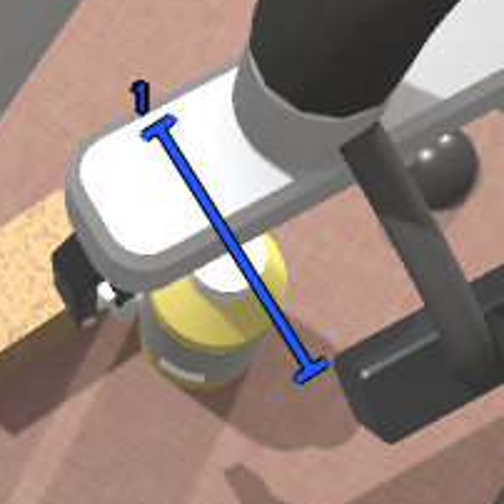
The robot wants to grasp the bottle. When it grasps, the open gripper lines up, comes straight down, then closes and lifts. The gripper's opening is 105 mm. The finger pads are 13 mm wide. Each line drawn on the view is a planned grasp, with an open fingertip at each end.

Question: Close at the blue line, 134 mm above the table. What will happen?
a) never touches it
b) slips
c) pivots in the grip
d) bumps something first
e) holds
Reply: a
